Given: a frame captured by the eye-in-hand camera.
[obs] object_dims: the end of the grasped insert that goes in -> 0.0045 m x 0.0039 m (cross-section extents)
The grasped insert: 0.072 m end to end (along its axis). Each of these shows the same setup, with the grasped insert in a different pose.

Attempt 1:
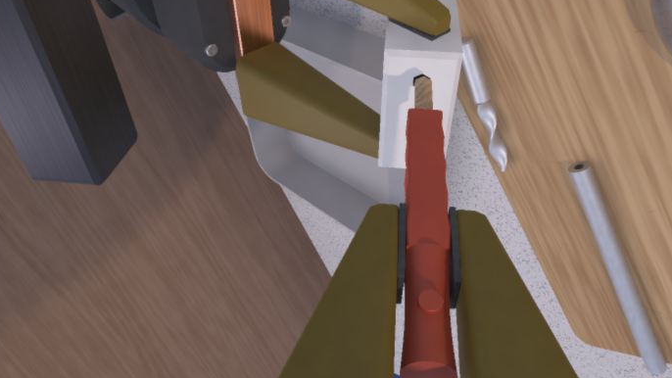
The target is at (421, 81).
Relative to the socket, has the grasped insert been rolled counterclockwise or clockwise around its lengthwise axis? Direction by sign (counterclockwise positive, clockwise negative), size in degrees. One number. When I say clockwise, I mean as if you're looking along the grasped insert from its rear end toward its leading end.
0
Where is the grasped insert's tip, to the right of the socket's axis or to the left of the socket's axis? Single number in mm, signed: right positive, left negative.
0.4
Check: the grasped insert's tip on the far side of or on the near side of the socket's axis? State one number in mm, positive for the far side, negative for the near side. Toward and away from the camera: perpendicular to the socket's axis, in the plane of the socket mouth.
-4.1

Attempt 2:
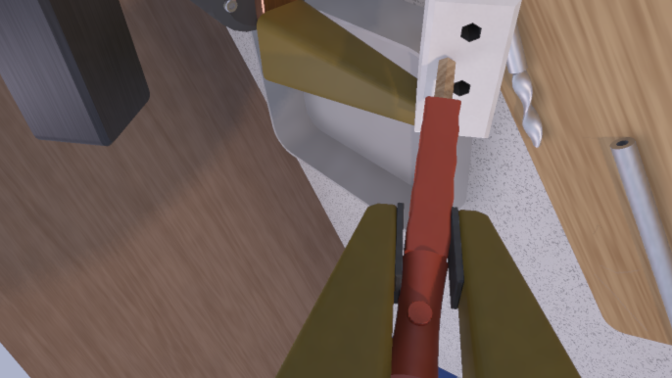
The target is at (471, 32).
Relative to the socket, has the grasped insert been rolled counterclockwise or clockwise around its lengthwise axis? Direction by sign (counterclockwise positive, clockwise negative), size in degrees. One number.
0
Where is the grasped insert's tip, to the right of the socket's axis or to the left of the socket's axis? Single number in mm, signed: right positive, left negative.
-5.7
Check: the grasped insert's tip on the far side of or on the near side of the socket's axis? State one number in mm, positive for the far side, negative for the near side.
6.9

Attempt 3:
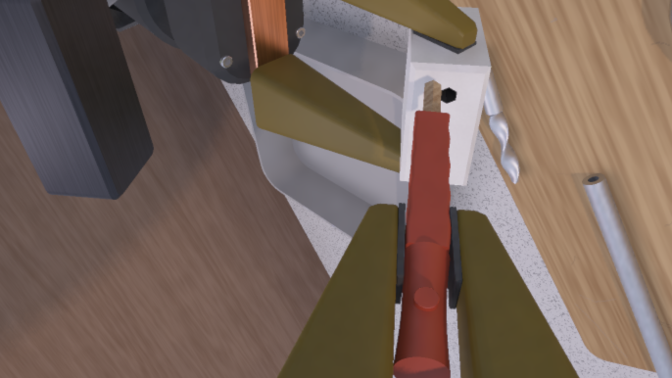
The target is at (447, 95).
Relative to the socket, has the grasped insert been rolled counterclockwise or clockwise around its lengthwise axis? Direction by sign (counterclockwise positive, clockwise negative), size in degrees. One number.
0
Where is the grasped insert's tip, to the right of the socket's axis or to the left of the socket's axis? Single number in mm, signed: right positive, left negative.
-3.6
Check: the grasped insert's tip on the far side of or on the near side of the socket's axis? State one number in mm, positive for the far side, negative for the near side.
-5.2

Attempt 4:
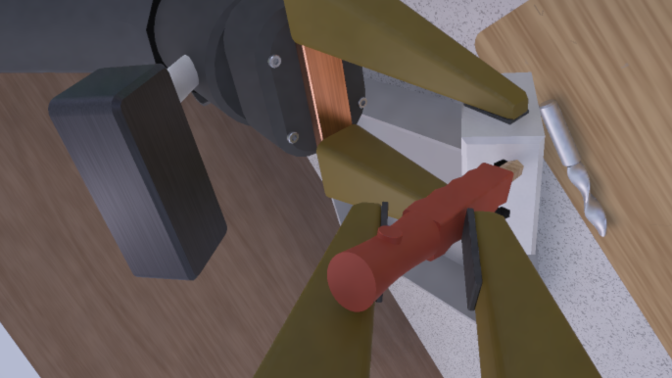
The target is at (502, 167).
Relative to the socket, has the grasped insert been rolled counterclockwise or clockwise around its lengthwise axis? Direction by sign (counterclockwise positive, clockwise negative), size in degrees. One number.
-9
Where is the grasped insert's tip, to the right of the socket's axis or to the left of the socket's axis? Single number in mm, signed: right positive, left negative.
2.9
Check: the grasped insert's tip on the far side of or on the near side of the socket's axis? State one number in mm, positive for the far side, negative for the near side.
-0.4

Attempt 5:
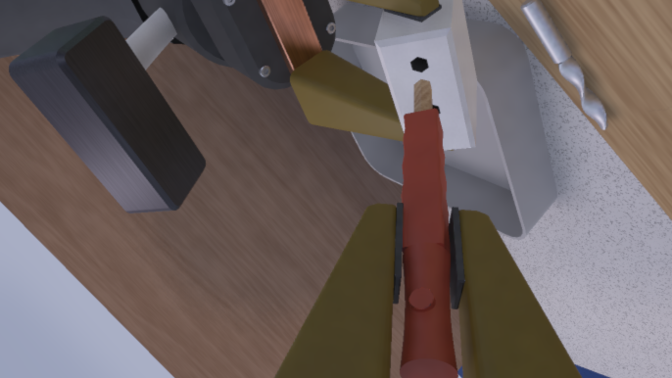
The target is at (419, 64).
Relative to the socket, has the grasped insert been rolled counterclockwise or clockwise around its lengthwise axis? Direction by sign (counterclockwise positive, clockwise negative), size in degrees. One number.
0
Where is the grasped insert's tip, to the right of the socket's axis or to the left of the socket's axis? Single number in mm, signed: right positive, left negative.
1.6
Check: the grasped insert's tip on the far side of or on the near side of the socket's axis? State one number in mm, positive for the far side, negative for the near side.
-0.5
